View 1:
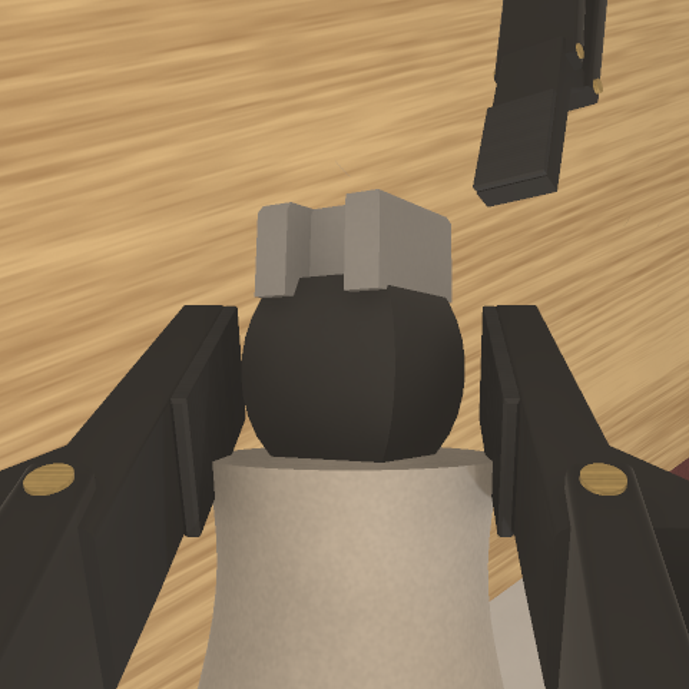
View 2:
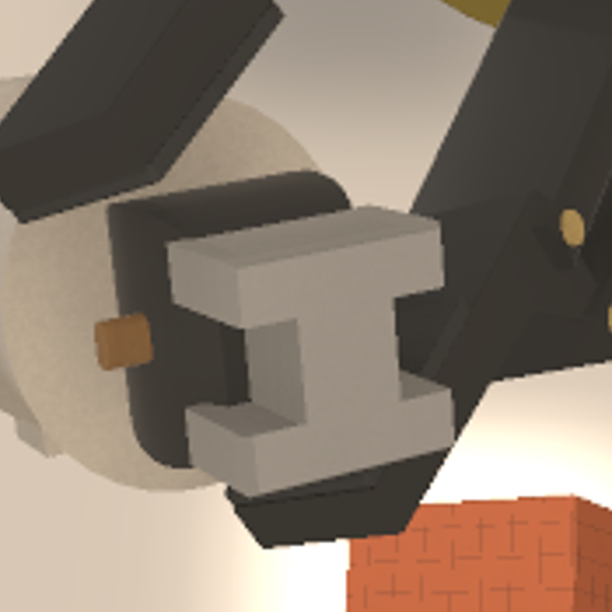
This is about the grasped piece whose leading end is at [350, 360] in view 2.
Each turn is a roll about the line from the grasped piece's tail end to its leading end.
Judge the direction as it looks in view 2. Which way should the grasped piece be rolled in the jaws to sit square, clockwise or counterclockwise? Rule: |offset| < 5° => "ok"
Counterclockwise
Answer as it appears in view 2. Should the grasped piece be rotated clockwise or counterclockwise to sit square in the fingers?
Counterclockwise
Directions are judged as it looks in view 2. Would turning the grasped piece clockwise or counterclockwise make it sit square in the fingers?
Counterclockwise
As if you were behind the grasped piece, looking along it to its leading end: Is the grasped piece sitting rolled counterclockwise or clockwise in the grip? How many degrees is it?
Counterclockwise, 29.8°
